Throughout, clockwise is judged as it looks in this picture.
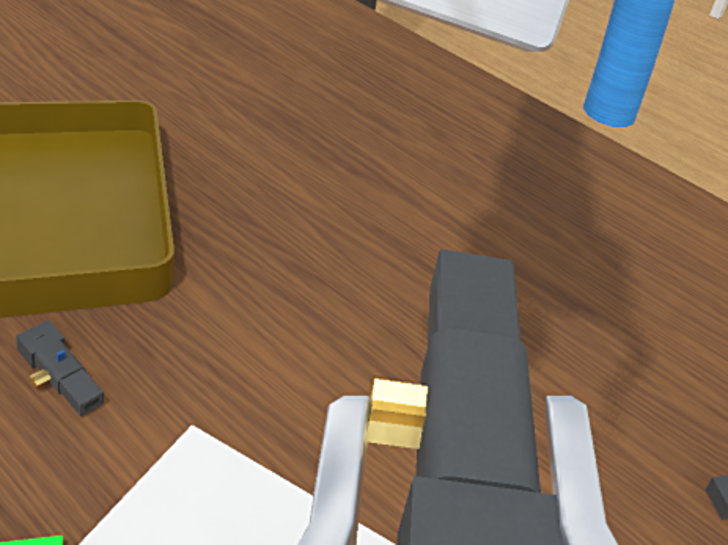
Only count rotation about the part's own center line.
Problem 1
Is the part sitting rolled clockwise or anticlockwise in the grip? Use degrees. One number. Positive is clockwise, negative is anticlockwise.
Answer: +12

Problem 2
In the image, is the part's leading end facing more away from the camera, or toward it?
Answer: Away
